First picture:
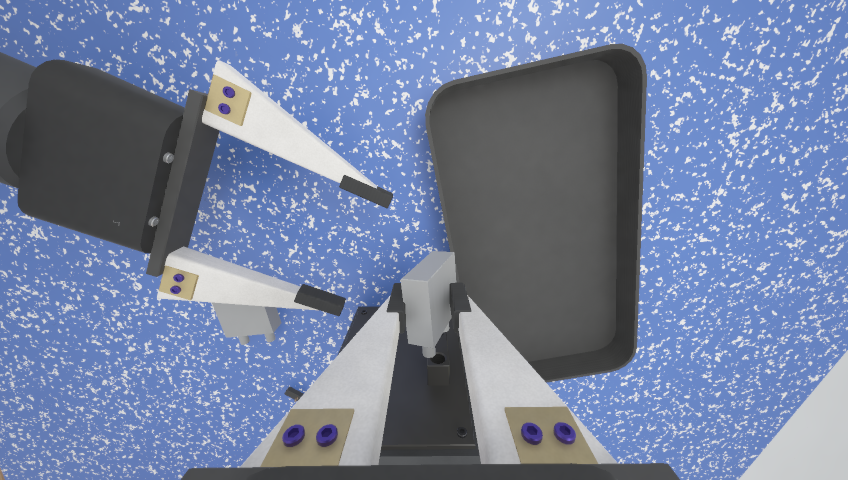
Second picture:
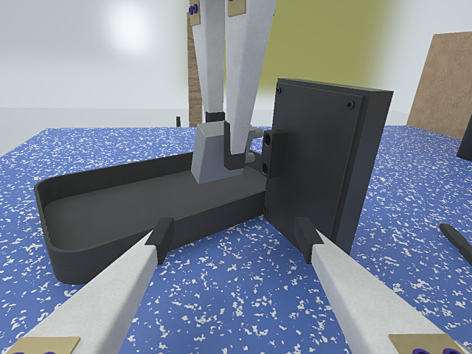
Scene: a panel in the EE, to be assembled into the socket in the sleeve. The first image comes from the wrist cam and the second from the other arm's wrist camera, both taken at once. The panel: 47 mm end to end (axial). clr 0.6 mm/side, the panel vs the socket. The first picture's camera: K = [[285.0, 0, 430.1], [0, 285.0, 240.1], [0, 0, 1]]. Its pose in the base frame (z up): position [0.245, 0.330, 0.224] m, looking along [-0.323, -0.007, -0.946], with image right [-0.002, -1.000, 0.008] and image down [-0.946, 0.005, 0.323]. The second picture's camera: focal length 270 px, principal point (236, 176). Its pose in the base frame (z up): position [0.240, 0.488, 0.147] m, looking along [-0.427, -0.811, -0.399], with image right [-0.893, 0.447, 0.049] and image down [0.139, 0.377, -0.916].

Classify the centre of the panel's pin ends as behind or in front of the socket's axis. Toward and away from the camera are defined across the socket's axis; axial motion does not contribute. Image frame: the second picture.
in front

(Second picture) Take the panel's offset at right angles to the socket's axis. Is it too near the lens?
Yes

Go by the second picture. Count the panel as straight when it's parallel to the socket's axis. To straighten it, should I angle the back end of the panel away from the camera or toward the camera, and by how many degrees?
Away from the camera, 3 degrees

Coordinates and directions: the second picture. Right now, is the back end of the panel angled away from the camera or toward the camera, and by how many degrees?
Toward the camera, 3 degrees

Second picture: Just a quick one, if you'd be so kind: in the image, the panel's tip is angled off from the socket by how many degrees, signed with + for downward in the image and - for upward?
-4°

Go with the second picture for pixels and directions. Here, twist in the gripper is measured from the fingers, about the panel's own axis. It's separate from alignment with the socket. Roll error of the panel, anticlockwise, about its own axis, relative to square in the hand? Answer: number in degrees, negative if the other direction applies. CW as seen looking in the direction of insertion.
-22

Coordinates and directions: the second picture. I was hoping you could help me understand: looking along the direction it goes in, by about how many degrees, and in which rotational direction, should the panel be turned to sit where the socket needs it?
22° counterclockwise

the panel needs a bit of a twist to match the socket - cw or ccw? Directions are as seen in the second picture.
ccw
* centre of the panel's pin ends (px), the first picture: (436, 341)
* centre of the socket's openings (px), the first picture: (437, 344)
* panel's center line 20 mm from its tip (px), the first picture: (434, 309)
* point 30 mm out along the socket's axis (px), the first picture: (437, 300)
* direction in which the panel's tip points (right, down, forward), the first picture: [0.08, 0.95, 0.29]
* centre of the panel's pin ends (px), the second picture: (256, 145)
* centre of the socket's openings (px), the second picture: (265, 154)
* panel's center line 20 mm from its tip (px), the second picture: (233, 149)
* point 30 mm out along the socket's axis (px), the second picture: (229, 159)
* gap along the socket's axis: 9 mm
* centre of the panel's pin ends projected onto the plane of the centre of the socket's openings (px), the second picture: (267, 144)
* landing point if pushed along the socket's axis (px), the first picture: (436, 354)
